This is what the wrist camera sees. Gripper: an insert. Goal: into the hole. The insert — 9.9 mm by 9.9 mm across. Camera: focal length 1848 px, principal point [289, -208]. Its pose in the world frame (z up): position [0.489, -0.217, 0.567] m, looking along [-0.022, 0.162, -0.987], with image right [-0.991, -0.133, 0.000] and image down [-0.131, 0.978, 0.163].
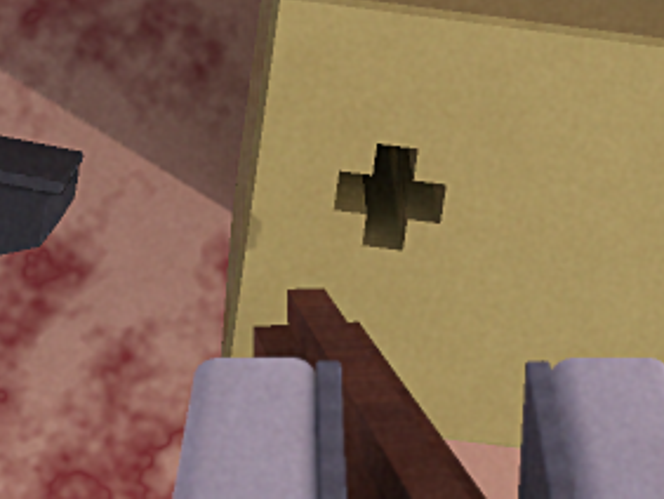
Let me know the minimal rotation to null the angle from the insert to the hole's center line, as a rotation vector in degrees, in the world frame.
[-14, 5, 0]
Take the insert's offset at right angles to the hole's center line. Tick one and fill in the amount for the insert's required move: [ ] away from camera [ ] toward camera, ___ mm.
Toward camera, 9.7 mm
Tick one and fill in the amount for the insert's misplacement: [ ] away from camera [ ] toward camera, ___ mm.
Away from camera, 9.7 mm
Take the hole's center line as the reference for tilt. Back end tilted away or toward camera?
toward
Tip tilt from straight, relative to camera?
12° away from the camera.
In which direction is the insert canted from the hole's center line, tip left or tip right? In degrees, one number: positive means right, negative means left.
-8
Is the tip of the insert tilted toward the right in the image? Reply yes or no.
no
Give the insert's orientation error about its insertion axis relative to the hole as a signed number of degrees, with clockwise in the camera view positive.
-8°
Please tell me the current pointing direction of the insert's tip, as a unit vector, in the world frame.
[0.09, 0.24, -0.97]
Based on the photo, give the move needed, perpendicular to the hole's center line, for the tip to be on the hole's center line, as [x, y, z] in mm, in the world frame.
[-6.8, -11.3, 0.0]
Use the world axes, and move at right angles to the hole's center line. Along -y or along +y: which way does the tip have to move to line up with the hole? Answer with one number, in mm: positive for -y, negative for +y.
11.3
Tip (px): [306, 342]
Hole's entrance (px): [390, 197]
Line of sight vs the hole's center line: 22 deg
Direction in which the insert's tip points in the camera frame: [-0.12, 0.06, 0.99]
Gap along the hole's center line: 9.6 mm
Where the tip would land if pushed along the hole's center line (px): [305, 297]
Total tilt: 15 deg
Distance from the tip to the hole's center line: 13.2 mm
